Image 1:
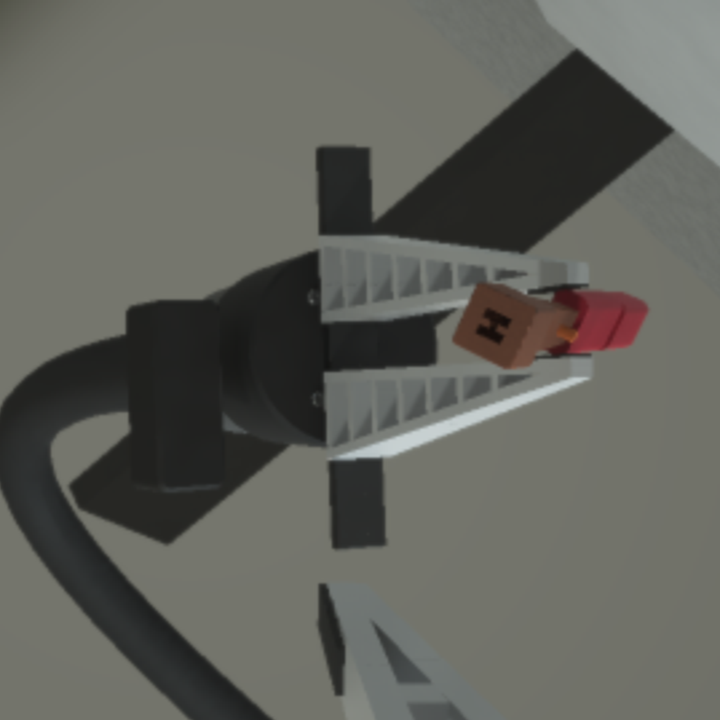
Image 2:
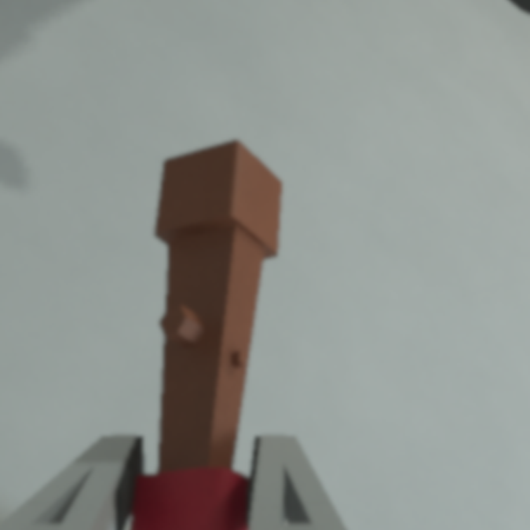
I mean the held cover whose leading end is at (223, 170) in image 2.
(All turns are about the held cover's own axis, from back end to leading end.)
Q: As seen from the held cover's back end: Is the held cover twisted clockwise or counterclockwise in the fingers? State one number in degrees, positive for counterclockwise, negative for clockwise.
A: 29
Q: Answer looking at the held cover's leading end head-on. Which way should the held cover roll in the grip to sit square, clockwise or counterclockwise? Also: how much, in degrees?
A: 29° counterclockwise
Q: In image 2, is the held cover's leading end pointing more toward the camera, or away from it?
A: away
